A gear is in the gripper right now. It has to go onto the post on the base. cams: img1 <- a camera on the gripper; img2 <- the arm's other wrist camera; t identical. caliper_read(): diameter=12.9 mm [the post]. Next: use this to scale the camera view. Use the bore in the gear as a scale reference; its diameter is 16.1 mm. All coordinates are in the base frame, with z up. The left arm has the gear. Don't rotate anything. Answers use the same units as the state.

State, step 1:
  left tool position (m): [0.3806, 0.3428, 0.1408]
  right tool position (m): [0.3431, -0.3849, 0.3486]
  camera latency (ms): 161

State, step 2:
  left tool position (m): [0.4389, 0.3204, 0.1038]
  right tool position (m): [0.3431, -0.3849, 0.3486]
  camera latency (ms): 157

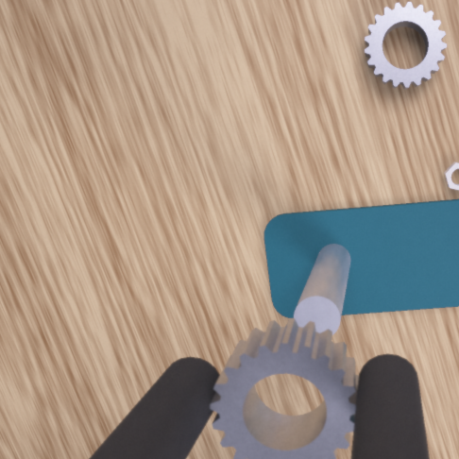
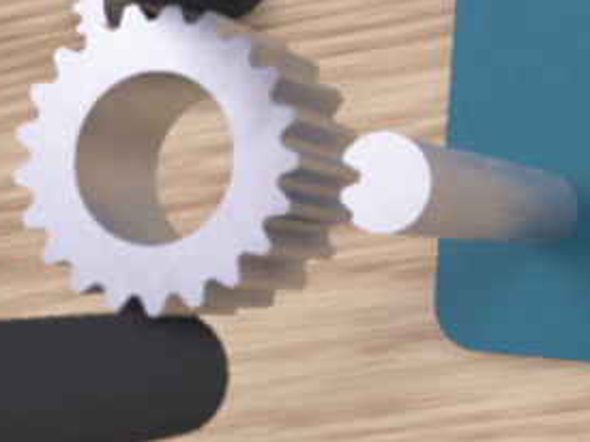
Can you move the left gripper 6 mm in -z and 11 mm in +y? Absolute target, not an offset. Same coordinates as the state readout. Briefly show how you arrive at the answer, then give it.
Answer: Now at [0.4389, 0.3204, 0.1038]
Move by [0.0000, 0.0110, -0.0060]
x: 0.4389 + 0.0000 = 0.4389
y: 0.3204 + 0.0110 = 0.3314
z: 0.1038 - 0.0060 = 0.0978
Answer: [0.4389, 0.3314, 0.0978]

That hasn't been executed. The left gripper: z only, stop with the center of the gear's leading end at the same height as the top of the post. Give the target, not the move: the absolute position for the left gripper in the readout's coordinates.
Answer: [0.4389, 0.3204, 0.0688]
